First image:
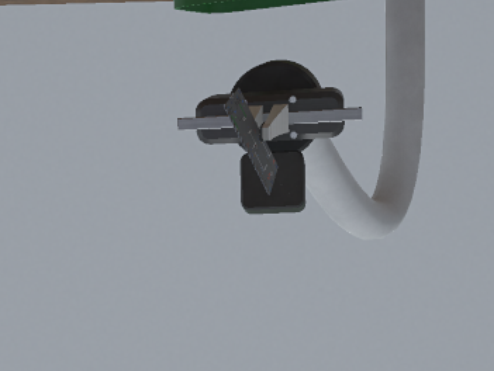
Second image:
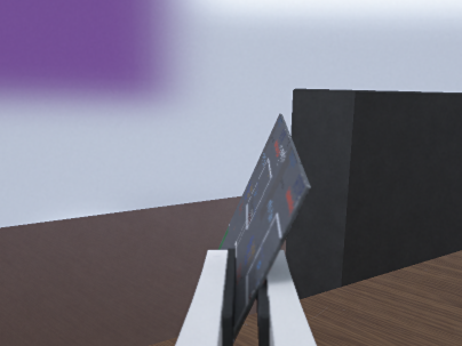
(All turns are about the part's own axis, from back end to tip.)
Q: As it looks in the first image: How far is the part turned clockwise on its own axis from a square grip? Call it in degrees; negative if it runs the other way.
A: -23.9

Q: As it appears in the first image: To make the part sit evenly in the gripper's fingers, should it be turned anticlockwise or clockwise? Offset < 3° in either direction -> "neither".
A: Clockwise

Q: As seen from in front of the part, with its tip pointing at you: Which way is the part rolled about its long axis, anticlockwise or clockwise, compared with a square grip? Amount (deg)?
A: Anticlockwise, 23.9°

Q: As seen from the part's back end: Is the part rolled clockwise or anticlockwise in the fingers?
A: Clockwise
